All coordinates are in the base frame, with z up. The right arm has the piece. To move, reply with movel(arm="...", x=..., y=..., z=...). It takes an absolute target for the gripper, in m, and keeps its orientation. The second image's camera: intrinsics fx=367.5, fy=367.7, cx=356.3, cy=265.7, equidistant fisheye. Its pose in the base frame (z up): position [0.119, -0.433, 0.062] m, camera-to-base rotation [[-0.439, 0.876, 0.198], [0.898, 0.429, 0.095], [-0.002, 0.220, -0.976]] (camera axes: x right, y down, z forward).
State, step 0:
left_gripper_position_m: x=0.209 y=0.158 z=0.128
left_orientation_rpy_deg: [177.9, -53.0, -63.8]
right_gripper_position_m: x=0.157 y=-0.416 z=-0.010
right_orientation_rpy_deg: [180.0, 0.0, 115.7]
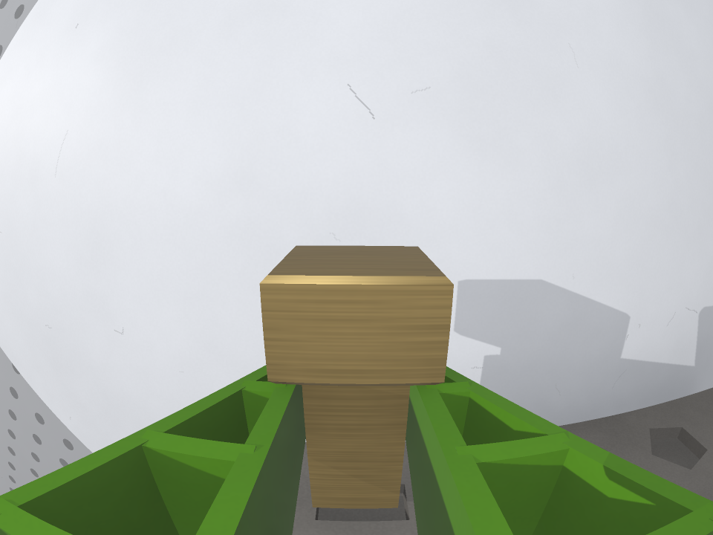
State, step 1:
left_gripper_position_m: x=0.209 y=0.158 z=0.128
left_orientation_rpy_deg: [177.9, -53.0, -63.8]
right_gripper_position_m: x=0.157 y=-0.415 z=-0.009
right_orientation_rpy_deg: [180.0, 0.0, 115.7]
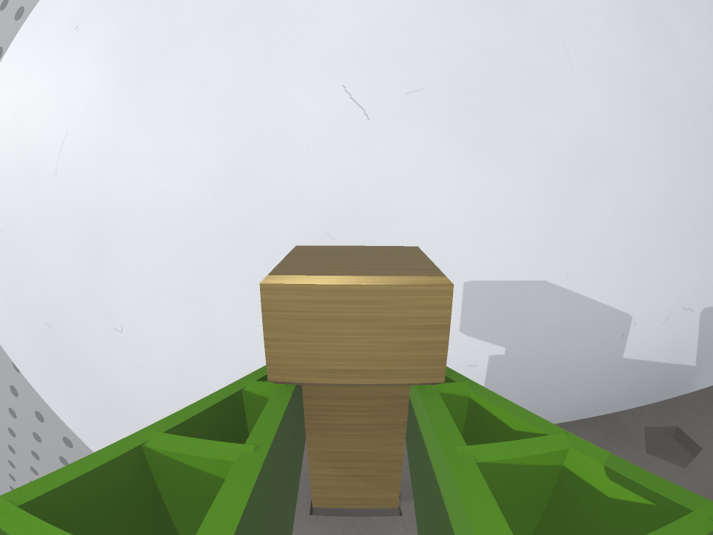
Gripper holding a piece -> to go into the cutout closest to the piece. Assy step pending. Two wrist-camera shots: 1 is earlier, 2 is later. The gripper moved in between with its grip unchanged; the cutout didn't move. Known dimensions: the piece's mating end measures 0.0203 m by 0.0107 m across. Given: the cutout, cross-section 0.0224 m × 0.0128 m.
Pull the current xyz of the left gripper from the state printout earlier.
x=0.209 y=0.158 z=0.128

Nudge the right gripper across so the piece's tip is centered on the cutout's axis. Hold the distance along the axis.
movel(arm="right", x=0.157, y=-0.415, z=-0.009)
